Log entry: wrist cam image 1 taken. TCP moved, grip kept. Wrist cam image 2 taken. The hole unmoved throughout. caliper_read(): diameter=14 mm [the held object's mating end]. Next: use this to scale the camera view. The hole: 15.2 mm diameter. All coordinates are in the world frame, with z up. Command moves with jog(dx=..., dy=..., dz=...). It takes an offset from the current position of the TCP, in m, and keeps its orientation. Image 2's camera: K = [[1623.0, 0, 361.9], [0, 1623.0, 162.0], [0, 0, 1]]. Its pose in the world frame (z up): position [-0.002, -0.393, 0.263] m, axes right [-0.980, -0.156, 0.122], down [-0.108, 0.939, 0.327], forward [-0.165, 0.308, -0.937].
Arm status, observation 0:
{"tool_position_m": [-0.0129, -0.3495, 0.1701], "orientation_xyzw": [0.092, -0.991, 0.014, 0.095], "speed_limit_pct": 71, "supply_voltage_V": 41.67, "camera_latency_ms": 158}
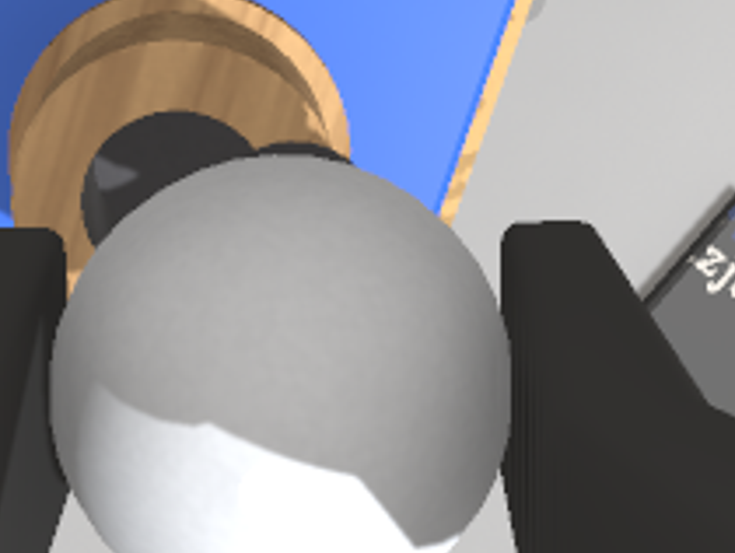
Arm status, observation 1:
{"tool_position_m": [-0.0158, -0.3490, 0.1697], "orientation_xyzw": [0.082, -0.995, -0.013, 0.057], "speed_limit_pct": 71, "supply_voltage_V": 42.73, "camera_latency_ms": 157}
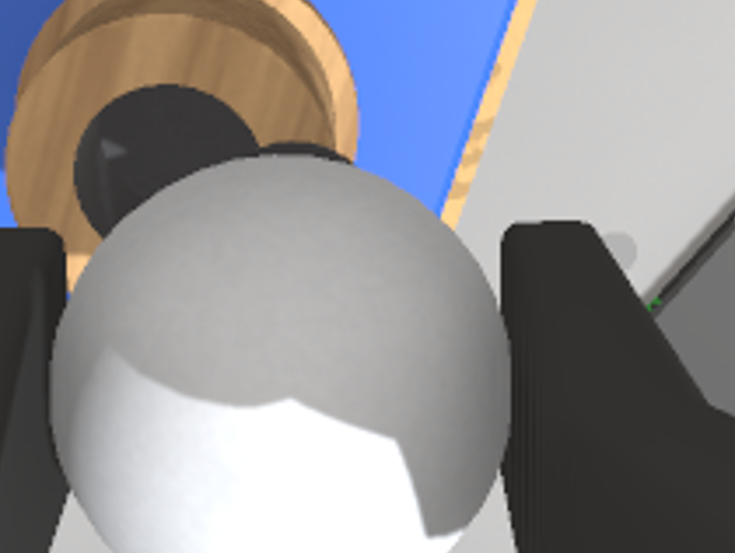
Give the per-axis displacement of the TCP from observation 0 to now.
[-0.0029, 0.0005, -0.0004]
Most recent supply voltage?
42.73 V
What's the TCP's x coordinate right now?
-0.0158
